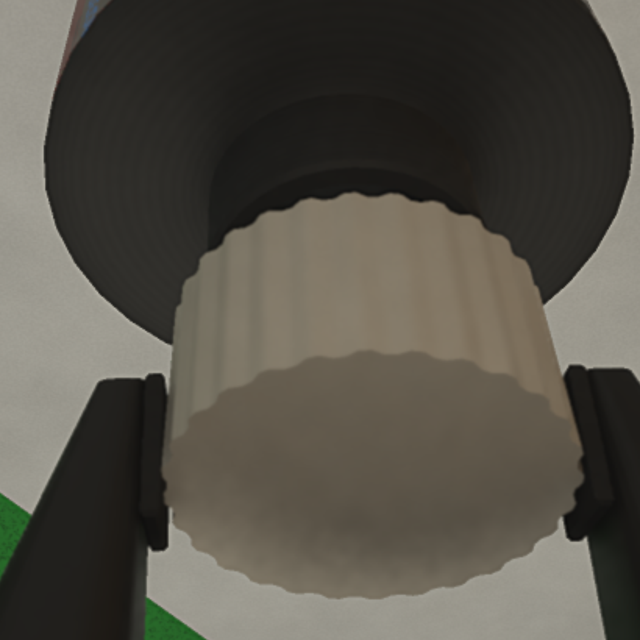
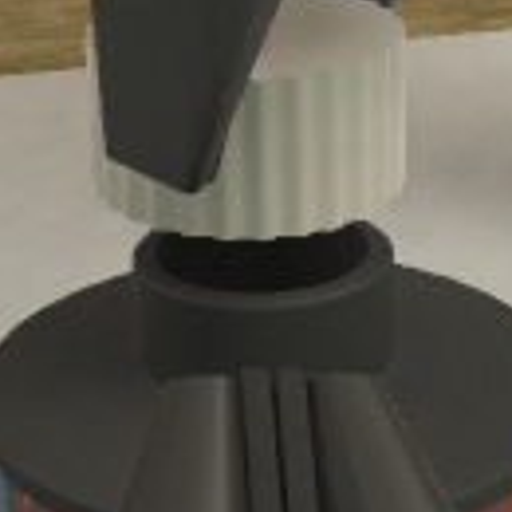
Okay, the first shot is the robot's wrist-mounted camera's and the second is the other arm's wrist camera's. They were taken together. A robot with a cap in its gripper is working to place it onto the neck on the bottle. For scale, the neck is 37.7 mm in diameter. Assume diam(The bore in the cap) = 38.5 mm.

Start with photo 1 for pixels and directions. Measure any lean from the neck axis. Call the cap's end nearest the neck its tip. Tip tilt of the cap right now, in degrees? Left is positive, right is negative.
-1.5°
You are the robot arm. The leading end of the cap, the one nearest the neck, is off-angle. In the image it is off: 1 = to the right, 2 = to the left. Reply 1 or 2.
1
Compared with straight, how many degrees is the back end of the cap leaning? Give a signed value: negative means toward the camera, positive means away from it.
+1.8°
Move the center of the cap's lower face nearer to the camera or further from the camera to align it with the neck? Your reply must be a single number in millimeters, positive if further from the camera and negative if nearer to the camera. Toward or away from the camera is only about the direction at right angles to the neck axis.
2
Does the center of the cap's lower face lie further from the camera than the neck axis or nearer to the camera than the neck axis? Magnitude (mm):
nearer, 2 mm
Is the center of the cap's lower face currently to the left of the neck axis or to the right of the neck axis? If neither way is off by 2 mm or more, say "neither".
neither
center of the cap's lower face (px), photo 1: (357, 329)
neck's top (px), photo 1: (349, 275)
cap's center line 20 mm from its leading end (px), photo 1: (369, 473)
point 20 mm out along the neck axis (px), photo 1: (363, 396)
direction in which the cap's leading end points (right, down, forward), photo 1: [0.00, -0.59, 0.81]
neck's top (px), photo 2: (261, 247)
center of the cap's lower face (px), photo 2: (247, 174)
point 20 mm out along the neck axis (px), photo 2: (255, 114)
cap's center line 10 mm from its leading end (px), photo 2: (245, 107)
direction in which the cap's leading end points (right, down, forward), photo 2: [0.04, 0.97, 0.24]
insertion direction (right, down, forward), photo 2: [0.06, 0.98, 0.21]
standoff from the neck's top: 11 mm
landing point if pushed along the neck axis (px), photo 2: (250, 246)
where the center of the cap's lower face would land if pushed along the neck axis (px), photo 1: (349, 266)
